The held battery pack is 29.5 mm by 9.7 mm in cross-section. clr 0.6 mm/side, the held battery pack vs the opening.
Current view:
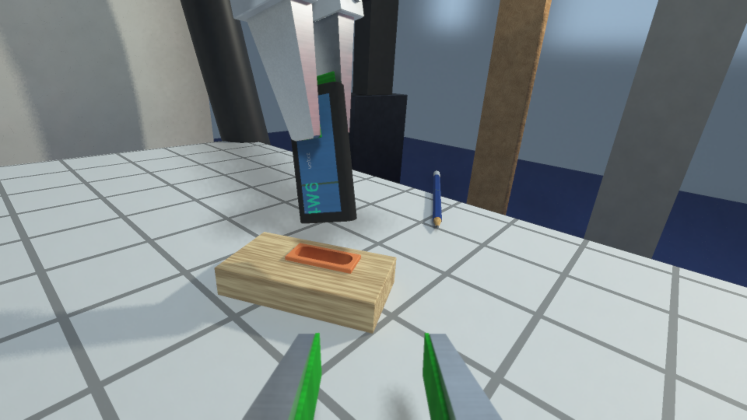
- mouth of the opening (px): [323, 255]
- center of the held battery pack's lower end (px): [328, 221]
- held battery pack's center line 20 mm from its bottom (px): [324, 180]
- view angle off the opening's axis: 60°
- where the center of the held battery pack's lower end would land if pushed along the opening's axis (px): [328, 256]
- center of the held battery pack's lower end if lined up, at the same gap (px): [323, 220]
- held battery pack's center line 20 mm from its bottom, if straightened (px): [328, 182]
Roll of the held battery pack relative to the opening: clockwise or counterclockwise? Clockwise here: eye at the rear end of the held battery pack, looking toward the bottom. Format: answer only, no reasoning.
clockwise
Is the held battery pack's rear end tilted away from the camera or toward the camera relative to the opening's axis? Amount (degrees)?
away, 18°
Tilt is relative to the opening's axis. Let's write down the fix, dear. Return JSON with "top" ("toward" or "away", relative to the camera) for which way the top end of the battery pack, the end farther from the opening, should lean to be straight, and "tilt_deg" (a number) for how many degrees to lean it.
{"top": "toward", "tilt_deg": 18}
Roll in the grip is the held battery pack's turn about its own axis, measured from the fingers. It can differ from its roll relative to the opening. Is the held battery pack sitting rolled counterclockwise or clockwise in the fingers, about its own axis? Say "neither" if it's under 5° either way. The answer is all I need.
counterclockwise
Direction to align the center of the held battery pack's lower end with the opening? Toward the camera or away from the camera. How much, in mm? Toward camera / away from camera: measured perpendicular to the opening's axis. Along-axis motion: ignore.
away, 1 mm
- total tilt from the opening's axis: 19°
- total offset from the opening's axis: 3 mm
